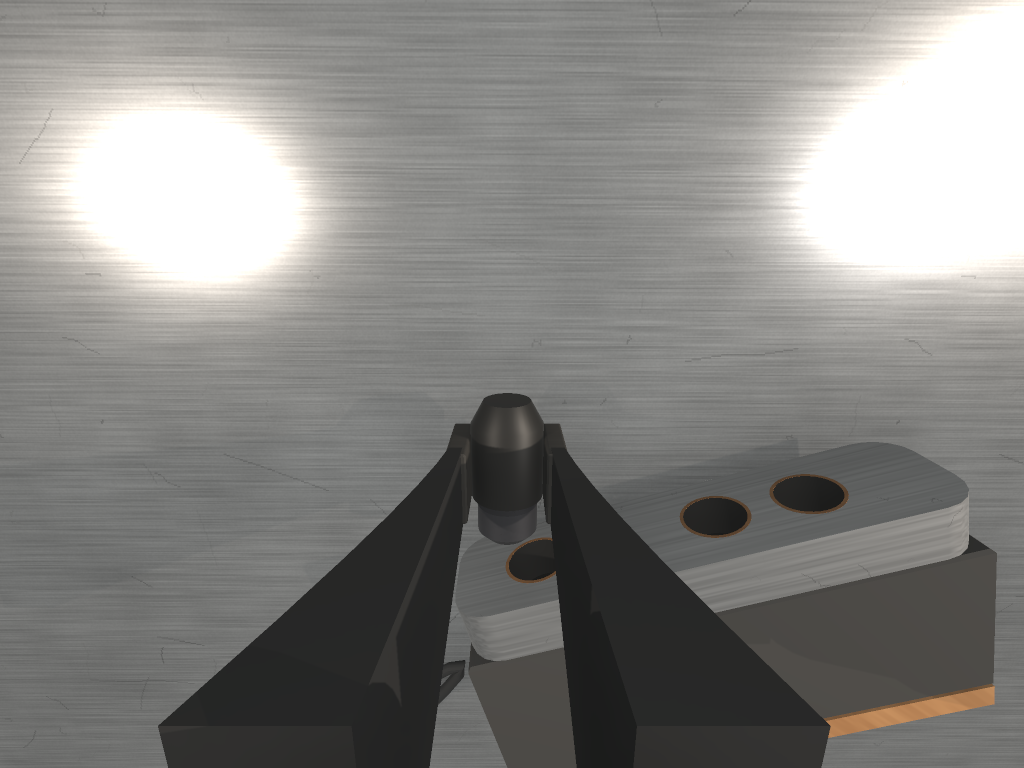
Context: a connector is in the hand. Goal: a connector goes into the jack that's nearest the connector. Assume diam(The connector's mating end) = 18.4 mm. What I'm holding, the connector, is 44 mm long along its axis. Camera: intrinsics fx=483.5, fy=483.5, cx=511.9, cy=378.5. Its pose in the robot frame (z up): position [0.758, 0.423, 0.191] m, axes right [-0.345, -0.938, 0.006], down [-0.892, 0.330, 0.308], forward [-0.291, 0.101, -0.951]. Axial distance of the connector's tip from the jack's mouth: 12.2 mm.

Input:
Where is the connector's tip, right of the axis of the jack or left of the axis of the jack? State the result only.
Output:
left

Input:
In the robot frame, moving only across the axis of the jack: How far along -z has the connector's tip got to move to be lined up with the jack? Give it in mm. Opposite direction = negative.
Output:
0

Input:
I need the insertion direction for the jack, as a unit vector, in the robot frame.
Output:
[-1.00, 0.07, 0.00]

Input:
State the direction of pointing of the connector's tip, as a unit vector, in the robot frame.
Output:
[-0.94, 0.35, 0.04]

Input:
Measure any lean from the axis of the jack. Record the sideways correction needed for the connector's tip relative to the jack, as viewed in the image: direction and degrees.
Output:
Right, 16°

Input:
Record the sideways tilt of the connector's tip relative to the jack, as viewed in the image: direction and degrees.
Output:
Left, 16°

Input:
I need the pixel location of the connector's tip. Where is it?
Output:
[507, 532]

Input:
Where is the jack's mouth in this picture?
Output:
[536, 559]

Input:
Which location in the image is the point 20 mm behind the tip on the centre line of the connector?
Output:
[507, 474]

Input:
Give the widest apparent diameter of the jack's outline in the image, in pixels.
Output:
58

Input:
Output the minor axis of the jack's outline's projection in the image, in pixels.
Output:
38

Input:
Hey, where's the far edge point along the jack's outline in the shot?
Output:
[530, 542]

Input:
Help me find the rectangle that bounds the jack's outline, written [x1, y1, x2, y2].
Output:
[509, 539, 565, 580]

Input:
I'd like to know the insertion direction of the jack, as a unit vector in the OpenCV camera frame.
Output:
[0.28, 0.91, 0.30]

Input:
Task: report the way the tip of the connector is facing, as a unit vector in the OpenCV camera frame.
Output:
[0.00, 0.96, 0.27]

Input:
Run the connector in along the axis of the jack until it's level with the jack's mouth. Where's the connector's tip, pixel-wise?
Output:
[518, 563]

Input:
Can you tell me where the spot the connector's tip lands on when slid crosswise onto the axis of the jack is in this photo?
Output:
[526, 527]
